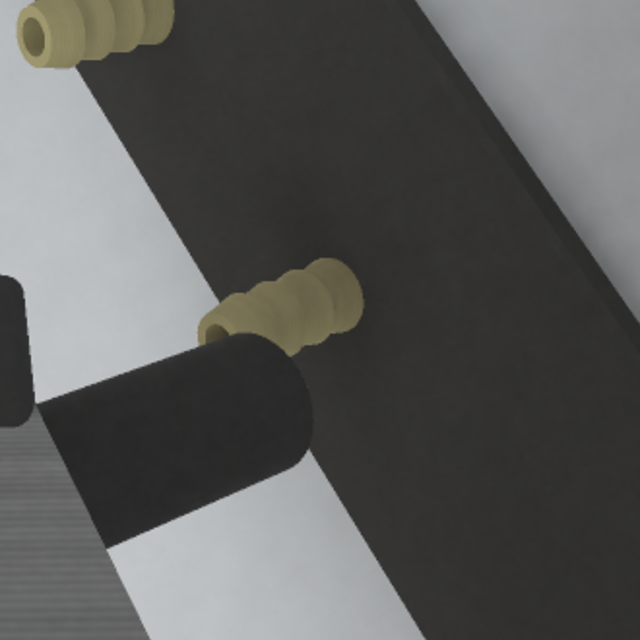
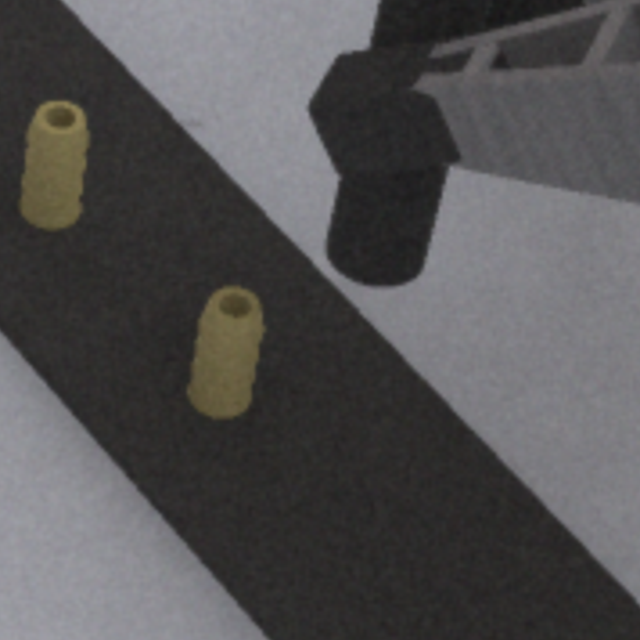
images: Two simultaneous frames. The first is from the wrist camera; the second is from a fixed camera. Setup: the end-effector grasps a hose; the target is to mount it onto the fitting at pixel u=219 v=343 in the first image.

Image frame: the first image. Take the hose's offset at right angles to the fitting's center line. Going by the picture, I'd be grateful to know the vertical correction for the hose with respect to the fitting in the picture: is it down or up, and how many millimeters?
Up, 6.2 mm
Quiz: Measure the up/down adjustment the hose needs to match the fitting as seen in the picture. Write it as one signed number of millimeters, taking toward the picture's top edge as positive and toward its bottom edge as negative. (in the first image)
+6.2 mm
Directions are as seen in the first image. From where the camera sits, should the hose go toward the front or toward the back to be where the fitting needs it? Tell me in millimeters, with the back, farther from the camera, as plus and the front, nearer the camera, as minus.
+13.9 mm
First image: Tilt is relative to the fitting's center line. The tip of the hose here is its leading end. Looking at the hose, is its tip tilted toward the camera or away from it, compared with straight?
away
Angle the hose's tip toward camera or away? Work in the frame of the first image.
toward
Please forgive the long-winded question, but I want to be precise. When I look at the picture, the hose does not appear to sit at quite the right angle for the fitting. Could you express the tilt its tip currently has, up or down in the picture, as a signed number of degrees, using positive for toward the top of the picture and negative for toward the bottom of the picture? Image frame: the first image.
-2.7°
